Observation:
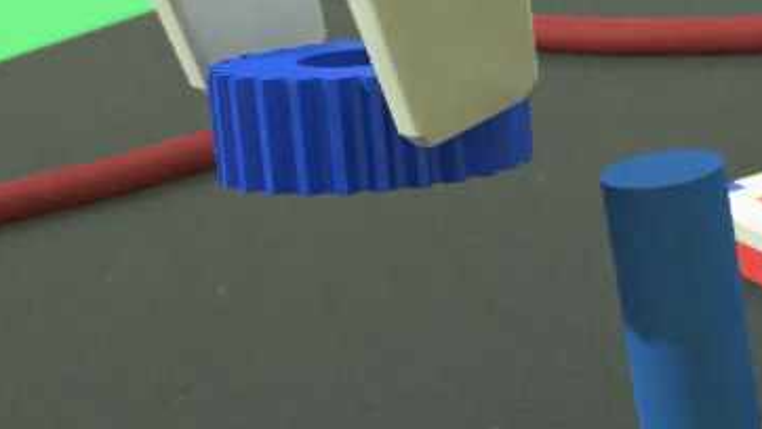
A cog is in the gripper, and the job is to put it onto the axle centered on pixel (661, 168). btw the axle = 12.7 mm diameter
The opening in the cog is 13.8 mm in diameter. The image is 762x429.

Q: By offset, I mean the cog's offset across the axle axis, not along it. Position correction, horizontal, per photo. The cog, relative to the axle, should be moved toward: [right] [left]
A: Right
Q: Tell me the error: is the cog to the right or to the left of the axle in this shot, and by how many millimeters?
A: To the left, 28.0 millimeters
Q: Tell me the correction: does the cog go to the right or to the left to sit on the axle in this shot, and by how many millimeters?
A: To the right, 28.0 millimeters
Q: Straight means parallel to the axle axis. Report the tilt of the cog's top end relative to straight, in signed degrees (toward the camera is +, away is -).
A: -6°
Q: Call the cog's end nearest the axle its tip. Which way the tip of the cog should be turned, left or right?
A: It should be turned to the right.
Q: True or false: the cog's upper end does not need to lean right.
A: true
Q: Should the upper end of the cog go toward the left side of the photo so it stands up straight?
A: Yes
